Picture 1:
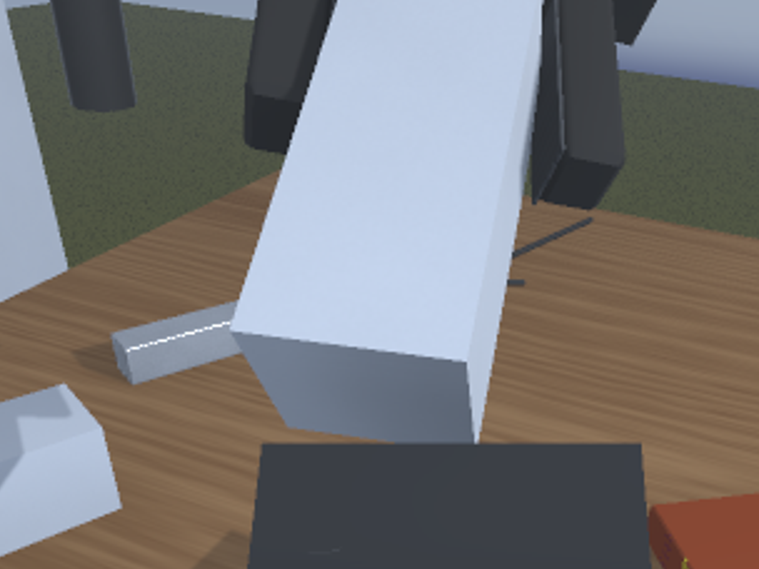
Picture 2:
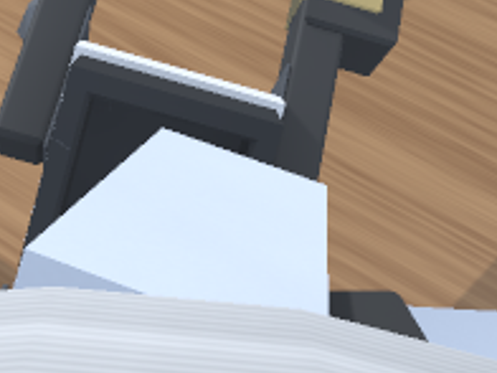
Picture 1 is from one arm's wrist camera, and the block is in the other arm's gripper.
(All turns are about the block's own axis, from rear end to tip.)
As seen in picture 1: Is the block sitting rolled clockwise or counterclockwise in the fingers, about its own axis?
Counterclockwise
